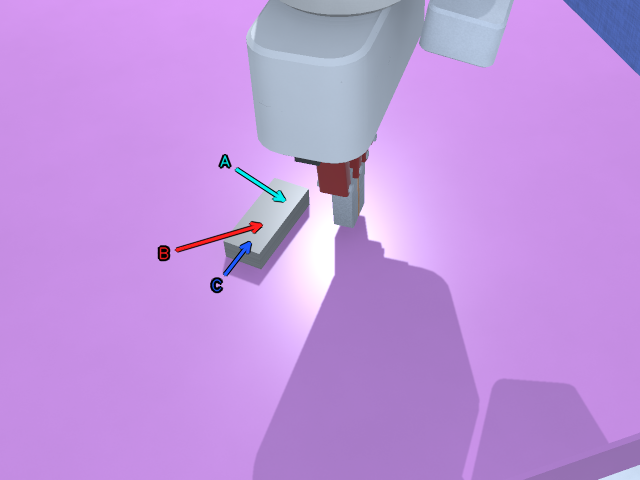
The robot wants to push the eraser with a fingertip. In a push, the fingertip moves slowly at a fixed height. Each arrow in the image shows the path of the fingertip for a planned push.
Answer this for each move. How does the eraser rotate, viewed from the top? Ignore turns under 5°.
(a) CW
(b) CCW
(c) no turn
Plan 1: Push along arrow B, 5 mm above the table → b
